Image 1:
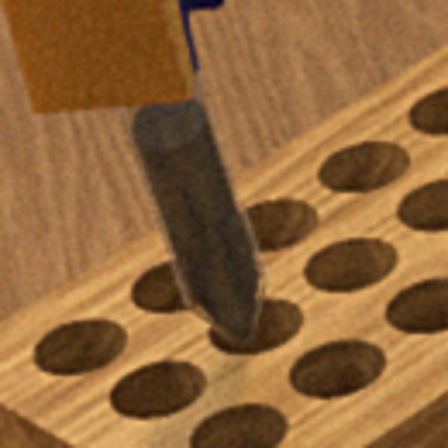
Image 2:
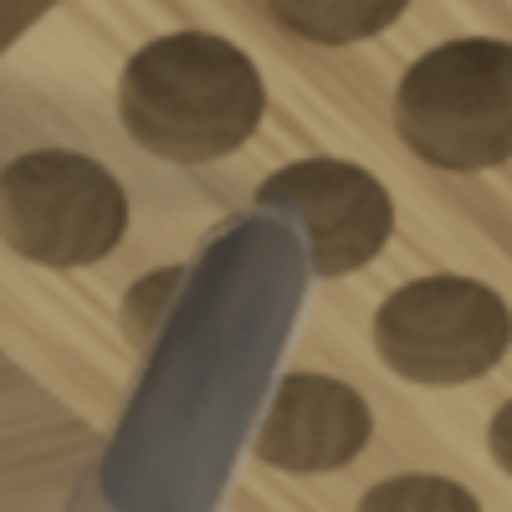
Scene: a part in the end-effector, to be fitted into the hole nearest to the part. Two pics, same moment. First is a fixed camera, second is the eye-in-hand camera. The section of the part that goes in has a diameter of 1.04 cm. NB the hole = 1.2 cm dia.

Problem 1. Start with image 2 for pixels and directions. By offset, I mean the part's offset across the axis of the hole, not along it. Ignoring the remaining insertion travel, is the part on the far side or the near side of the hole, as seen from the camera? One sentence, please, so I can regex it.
It is on the near side.
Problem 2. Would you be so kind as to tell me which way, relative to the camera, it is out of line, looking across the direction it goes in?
Toward the camera
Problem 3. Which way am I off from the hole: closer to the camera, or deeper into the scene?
Closer to the camera.
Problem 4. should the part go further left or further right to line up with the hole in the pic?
further right
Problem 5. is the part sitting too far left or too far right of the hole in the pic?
too far left
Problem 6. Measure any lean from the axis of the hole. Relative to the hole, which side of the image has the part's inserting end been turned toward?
Right
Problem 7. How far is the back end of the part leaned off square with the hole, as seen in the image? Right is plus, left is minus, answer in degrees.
-12°
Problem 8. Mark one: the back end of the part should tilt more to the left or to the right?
right
